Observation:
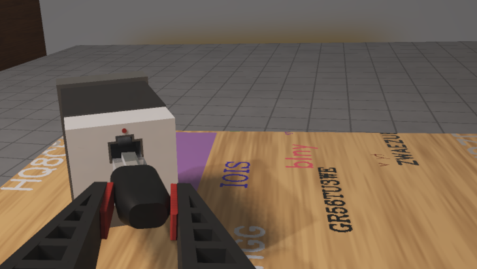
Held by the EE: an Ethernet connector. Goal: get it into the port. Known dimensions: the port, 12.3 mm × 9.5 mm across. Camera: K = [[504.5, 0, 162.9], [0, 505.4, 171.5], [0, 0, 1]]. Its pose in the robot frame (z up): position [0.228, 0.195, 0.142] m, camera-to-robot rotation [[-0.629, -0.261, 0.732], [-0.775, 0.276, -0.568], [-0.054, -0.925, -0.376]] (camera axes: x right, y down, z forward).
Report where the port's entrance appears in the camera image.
x=125, y=150

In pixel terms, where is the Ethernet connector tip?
x=128, y=165

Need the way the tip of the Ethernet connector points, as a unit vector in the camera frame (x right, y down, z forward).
[-0.20, -0.36, 0.91]

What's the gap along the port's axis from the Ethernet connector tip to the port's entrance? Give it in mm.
17 mm

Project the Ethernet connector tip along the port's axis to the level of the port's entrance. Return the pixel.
x=122, y=151

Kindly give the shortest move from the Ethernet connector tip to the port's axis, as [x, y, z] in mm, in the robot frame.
[-0.7, -1.3, 0.2]

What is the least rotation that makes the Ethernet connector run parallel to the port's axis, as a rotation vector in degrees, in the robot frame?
[0, 0, 0]

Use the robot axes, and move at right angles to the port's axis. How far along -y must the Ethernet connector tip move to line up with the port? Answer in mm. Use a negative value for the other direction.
1

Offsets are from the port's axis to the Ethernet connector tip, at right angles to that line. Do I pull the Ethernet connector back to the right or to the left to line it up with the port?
right

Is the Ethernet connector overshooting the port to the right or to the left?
left

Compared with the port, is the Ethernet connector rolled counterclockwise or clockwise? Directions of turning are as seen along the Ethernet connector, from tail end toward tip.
clockwise

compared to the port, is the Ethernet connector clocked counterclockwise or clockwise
clockwise

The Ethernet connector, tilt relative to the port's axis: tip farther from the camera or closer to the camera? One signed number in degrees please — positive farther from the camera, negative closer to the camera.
0
